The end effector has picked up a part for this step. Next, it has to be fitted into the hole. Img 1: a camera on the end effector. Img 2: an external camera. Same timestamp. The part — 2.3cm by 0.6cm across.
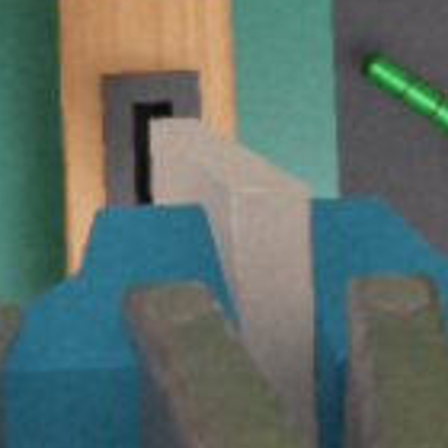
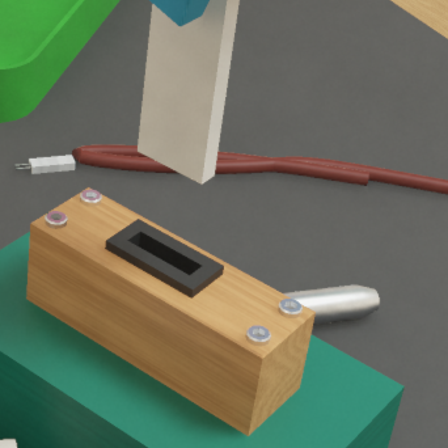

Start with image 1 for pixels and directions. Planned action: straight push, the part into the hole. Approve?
Yes. It's lined up and straight, so guide it straight in.
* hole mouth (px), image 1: [154, 176]
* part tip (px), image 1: [175, 205]
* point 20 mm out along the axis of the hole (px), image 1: [167, 193]
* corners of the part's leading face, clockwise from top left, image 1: [149, 119], [194, 117], [201, 292], [156, 293]
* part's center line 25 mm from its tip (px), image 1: [199, 237]
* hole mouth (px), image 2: [164, 252]
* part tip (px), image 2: [175, 163]
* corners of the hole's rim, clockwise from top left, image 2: [127, 240], [140, 231], [202, 265], [189, 275]
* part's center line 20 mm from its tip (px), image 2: [182, 103]
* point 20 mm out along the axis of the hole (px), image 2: [171, 198]
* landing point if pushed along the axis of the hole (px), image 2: [164, 253]
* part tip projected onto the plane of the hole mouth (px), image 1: [153, 175]
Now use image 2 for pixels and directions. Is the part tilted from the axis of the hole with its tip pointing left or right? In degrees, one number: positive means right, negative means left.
0
